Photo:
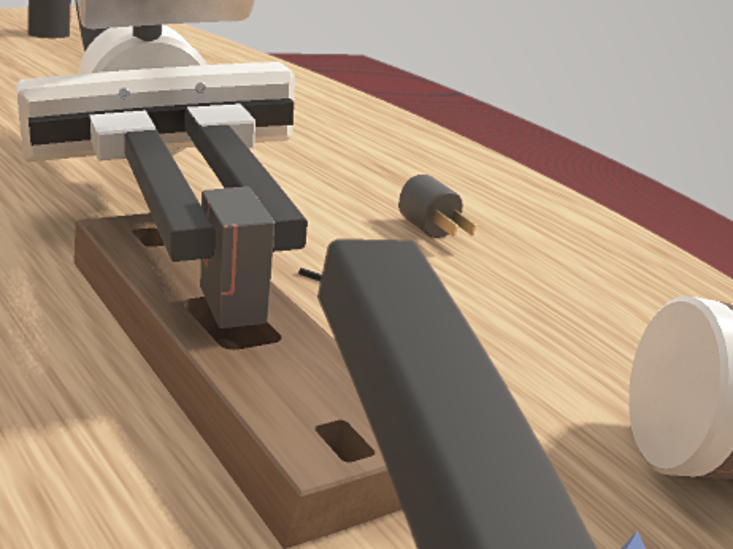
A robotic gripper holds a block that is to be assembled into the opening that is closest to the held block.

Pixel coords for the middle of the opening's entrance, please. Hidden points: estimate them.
x=231, y=319
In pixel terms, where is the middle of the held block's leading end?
x=232, y=304
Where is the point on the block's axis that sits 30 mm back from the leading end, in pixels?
x=236, y=223
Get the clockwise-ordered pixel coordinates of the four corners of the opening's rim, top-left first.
x=178, y=300, x=236, y=291, x=286, y=340, x=225, y=352
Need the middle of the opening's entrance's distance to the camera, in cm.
26.2 cm
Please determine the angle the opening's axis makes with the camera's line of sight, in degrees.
60.1°
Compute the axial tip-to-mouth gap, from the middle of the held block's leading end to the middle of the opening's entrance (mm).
5 mm
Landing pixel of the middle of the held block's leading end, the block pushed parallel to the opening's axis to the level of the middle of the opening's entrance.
x=230, y=317
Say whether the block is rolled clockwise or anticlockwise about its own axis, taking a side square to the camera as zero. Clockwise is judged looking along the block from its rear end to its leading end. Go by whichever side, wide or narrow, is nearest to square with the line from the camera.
Anticlockwise
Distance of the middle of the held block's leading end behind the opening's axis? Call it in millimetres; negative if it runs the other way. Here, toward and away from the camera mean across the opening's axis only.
+1
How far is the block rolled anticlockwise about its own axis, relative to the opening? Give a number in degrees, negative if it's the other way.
-13.3
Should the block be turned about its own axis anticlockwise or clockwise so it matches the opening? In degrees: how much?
Anticlockwise, 13.3°
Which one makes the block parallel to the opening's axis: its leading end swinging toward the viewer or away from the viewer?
Toward
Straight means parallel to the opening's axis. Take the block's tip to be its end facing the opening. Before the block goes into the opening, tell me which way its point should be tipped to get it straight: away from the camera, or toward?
Toward
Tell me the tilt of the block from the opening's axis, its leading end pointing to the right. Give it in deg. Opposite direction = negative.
+5.1
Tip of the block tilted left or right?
Right
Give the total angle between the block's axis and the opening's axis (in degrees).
6.4°
